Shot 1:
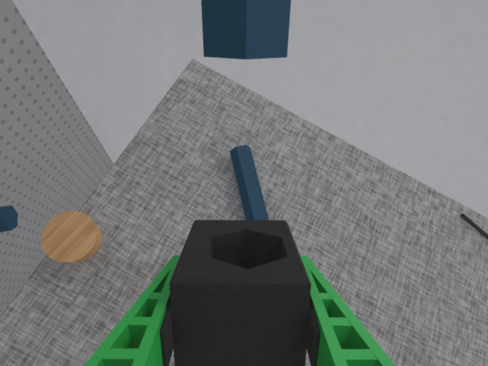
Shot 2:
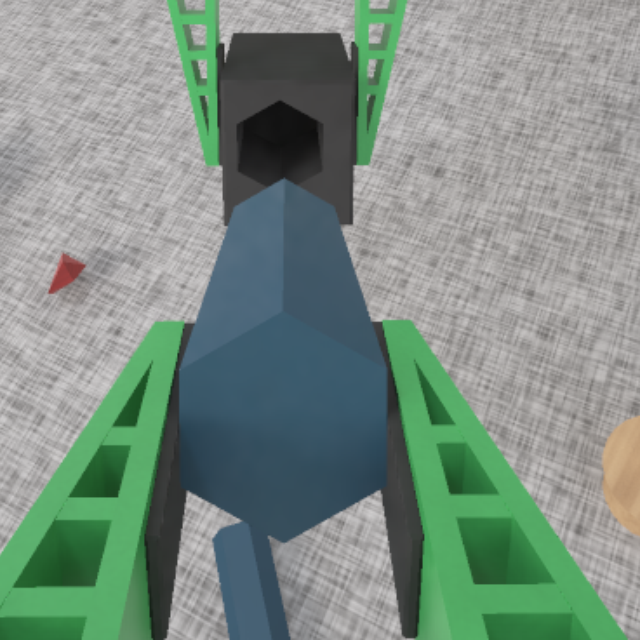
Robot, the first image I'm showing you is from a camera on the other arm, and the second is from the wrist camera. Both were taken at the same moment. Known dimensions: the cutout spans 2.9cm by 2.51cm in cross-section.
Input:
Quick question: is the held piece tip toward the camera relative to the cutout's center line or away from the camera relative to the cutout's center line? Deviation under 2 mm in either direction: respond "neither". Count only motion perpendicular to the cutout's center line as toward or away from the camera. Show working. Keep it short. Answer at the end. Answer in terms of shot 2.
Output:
Shot 2: tip at [284, 235], cutout at [280, 147]
Shot 1: tip at [245, 55], cutout at [247, 246]
Let g be the gap along the axis, d the offset away from shot 2's camera, and s the offset to the right in shot 2
s ≈ 1.1 mm
In shot 2 it looks 19.7 mm out along the axis: 0.32 g + 0.95 d - 0.01 s = 19.7
In shot 1 it looks 54.1 mm out along the axis: 0.9 g + 0.44 d - 0.01 s = 54.1
Solving: g = 59.8 mm, d = 0.6 mm
=> neither

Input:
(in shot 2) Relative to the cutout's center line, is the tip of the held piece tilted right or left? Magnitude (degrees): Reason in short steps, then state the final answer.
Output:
Tip at [284, 235]
50 mm back along its center line: [284, 295]
If it were straight, that would be at [285, 355]
The difference has a component of 1.2 px left
At about 5.89 px/mm, that's 1.2 / 5.89 = 0.2 mm
Its back end leans asin(0.2 / 50) = 0° that way
=> 0°

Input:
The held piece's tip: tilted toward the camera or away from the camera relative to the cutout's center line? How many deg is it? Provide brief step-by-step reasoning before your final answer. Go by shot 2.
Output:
Tip at [284, 235]
50 mm back along its center line: [284, 295]
If it were straight, that would be at [285, 355]
The difference has a component of 56.7 px toward the camera
At about 5.24 px/mm, that's 56.7 / 5.24 = 10.8 mm
Its back end leans asin(10.8 / 50) = 12° that way, so its tip points away from the camera
=> Away, 12°

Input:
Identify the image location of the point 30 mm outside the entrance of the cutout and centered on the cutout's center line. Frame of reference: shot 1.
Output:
[247, 158]

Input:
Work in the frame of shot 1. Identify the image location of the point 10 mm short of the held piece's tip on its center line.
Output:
[245, 15]

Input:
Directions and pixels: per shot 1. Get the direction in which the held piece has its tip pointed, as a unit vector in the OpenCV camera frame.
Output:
[-0.01, 0.89, 0.46]

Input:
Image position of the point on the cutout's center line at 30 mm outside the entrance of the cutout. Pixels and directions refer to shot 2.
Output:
[279, 184]

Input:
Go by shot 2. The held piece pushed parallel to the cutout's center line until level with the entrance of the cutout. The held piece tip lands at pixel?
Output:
[283, 150]

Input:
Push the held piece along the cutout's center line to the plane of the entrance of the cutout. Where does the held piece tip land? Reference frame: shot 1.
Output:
[243, 245]

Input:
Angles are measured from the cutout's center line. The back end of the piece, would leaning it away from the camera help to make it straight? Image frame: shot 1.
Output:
Yes

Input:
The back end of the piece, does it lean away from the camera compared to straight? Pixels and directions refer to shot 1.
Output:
No
